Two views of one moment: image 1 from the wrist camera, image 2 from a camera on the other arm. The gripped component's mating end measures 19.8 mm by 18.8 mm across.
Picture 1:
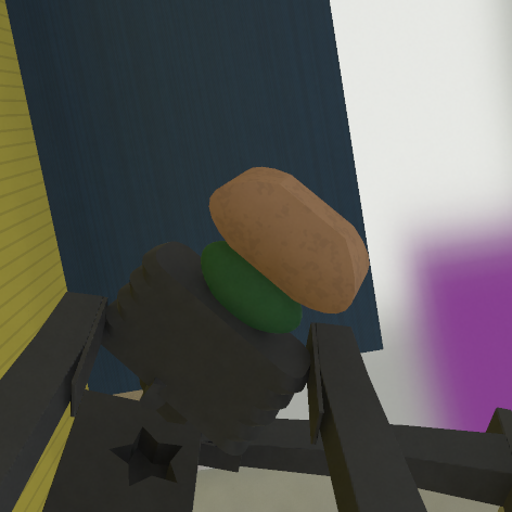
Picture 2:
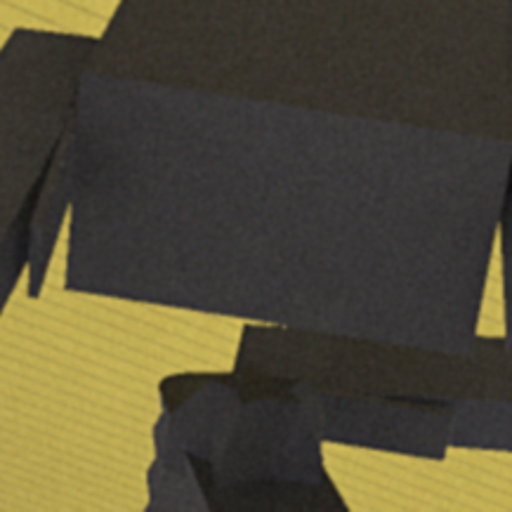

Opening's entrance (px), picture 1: [148, 457]
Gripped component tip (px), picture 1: [158, 400]
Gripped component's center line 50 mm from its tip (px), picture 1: [272, 260]
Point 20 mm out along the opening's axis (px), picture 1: [163, 401]
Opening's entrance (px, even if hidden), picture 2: [267, 244]
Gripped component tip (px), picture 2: [261, 386]
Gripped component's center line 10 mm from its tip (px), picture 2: [249, 467]
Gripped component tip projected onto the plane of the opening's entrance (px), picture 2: [281, 239]
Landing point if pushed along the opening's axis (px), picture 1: [142, 460]
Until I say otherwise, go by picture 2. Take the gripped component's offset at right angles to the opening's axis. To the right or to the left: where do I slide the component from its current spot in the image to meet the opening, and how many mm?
To the left, 2 mm
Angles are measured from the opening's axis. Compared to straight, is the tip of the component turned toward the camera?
No
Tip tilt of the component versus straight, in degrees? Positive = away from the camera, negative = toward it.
+19°
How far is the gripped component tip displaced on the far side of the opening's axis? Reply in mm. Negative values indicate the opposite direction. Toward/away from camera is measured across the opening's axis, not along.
1
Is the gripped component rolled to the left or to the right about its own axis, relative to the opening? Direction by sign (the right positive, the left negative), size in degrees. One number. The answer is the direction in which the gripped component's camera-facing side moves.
21
